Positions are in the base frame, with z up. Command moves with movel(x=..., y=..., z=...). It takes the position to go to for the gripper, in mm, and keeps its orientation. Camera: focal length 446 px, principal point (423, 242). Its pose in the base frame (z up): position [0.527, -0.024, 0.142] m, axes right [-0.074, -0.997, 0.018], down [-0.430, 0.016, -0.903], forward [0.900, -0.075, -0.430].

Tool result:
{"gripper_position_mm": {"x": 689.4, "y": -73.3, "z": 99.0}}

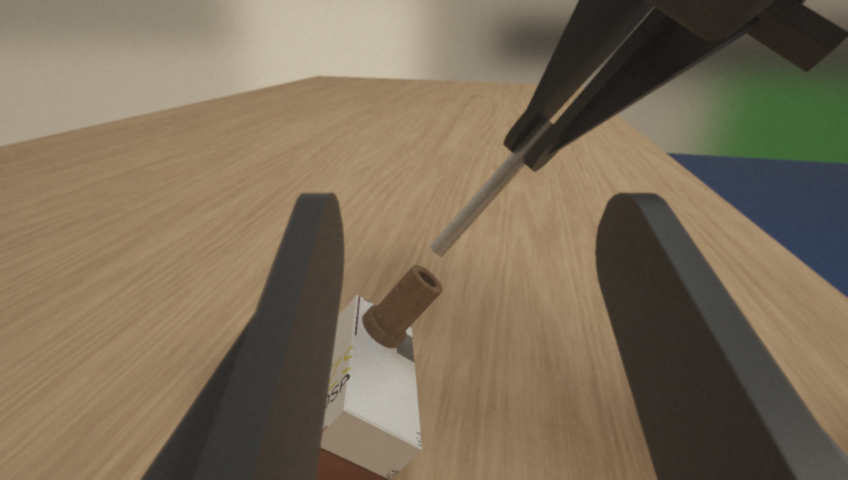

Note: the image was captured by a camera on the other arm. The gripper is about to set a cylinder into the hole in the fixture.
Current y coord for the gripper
-73.3 mm
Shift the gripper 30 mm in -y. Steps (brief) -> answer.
Now at {"x": 689.4, "y": -73.3, "z": 99.0}
Move by {"x": 0.0, "y": -30.0, "z": 0.0}
x: 689.4 + 0.0 = 689.4
y: -73.3 - 30.0 = -103.3
z: 99.0 + 0.0 = 99.0
Answer: movel(x=689.4, y=-103.3, z=99.0)
